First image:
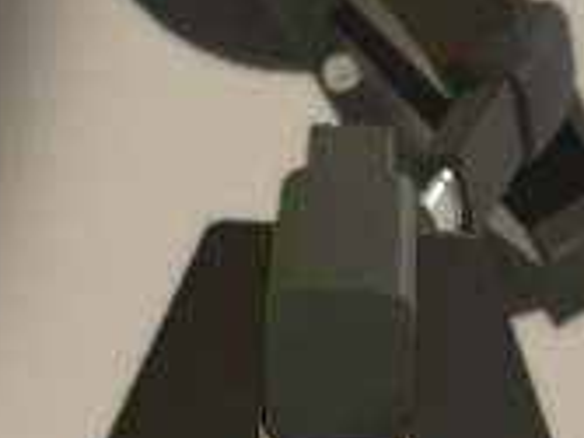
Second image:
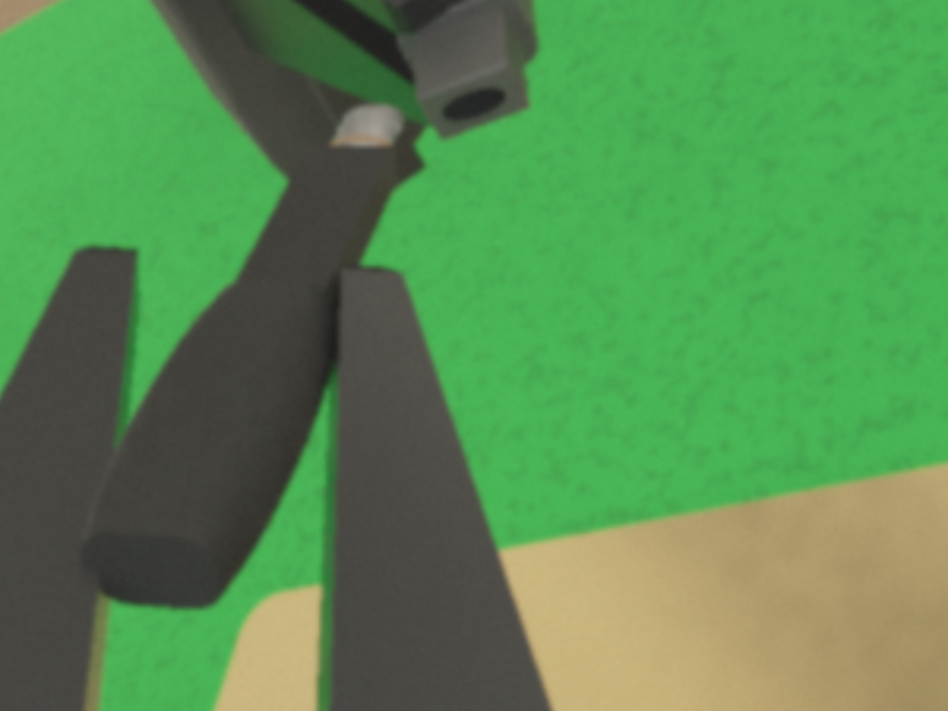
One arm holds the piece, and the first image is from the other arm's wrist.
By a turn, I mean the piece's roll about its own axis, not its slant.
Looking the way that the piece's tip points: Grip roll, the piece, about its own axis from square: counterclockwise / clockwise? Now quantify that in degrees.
14° counterclockwise
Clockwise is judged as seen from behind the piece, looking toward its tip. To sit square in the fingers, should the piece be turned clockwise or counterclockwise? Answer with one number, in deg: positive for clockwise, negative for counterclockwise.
14
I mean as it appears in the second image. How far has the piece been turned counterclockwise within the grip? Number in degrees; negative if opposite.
14
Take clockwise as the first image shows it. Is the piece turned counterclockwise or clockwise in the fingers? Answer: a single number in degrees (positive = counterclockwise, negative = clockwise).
-14
